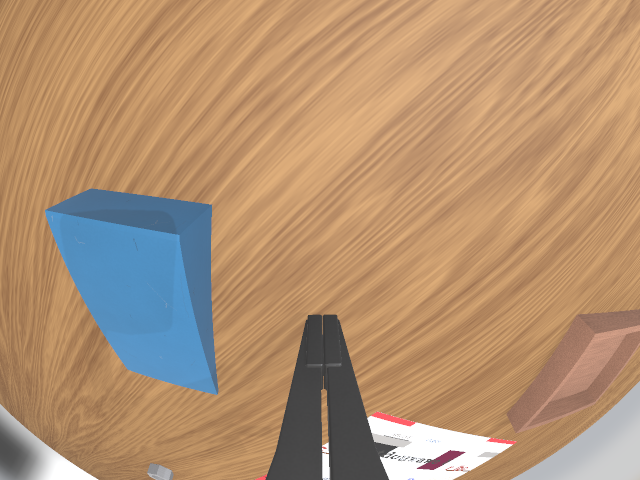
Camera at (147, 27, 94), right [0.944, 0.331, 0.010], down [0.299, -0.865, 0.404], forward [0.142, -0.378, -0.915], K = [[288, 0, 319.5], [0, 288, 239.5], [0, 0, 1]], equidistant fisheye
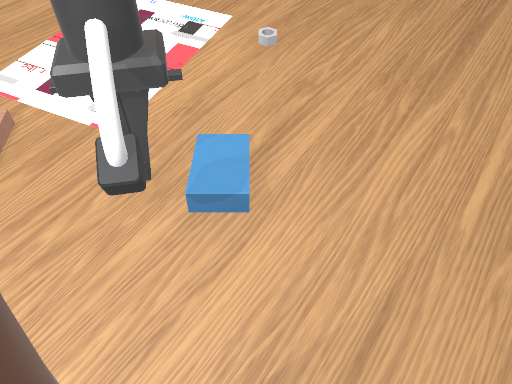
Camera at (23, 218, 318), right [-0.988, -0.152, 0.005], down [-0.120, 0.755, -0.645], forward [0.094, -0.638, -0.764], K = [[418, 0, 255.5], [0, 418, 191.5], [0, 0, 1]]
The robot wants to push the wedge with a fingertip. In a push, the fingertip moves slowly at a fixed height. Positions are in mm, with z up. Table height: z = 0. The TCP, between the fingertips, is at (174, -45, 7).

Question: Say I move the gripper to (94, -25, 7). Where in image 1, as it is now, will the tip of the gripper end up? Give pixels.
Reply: (134, 222)

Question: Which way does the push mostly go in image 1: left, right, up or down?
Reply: left

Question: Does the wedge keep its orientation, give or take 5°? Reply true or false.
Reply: false
